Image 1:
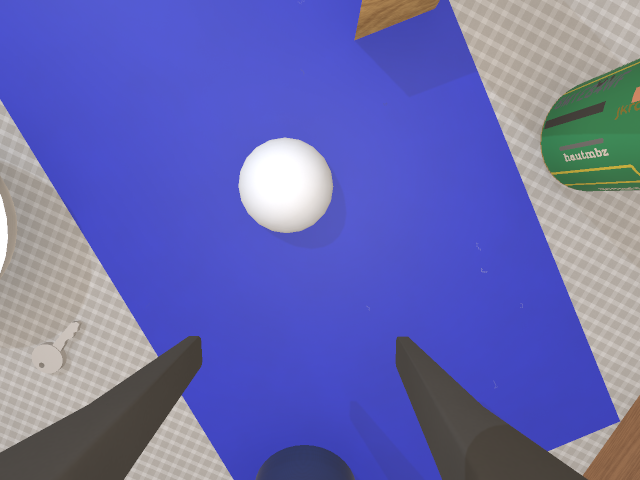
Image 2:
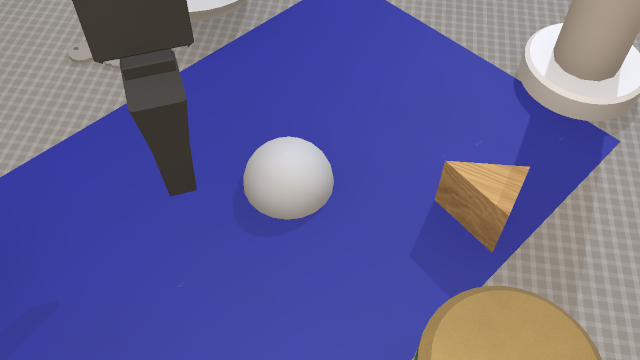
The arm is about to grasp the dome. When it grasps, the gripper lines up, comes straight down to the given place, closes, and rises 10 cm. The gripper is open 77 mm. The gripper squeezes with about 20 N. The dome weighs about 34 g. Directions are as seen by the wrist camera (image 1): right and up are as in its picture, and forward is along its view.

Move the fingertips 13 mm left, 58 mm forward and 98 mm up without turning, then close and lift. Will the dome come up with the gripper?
No.
